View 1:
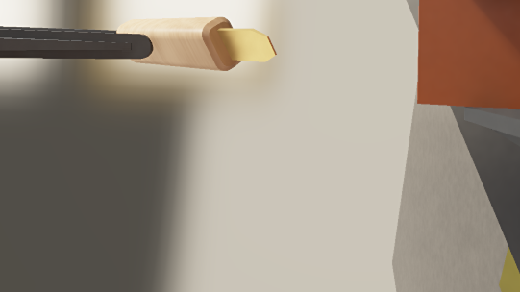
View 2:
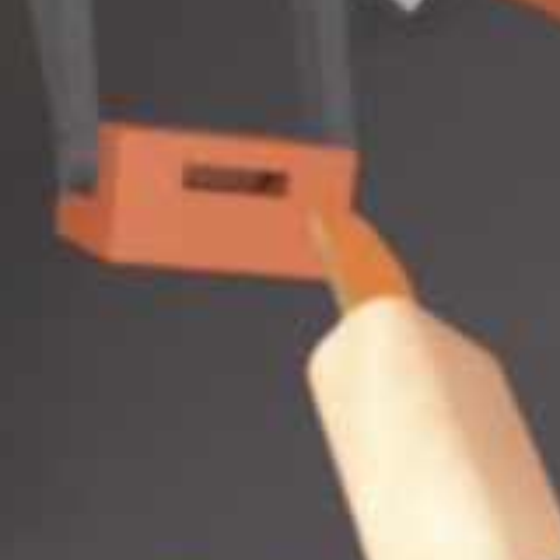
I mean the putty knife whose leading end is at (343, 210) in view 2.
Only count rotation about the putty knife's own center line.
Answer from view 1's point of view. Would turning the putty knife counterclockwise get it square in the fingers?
No
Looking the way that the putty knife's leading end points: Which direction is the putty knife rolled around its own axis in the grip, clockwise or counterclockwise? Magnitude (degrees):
Clockwise, 27°
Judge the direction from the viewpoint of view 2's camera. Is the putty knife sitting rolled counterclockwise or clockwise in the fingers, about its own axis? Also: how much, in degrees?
Clockwise, 27°
